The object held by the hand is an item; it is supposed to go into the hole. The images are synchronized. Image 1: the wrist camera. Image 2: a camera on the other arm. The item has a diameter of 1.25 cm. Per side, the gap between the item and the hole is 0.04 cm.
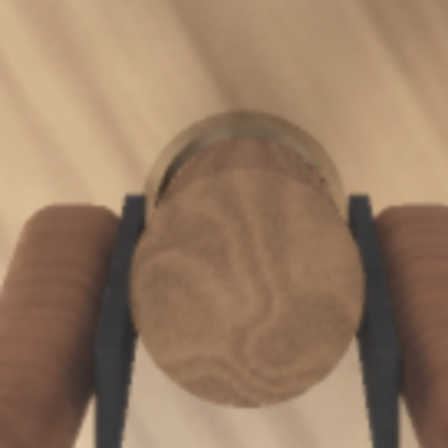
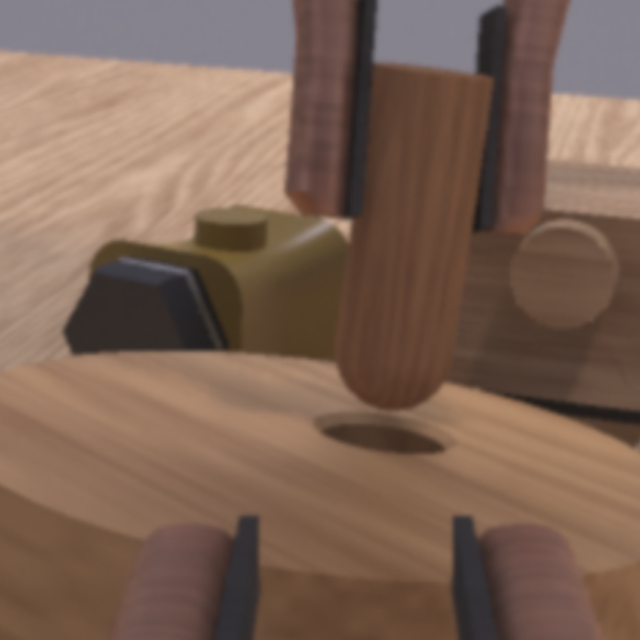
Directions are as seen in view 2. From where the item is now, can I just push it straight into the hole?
Yes. It's lined up and straight, so guide it straight in.
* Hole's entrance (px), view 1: (243, 215)
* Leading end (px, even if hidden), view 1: (247, 218)
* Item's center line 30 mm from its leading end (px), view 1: (246, 274)
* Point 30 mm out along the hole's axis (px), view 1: (242, 268)
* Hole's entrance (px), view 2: (384, 432)
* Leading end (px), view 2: (385, 408)
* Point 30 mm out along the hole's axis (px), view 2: (424, 150)
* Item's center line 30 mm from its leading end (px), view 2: (425, 124)
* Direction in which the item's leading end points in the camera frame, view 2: [-0.13, 0.98, 0.16]
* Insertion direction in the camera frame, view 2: [-0.13, 0.98, 0.16]
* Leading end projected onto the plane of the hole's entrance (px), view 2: (382, 432)
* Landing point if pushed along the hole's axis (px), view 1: (247, 214)
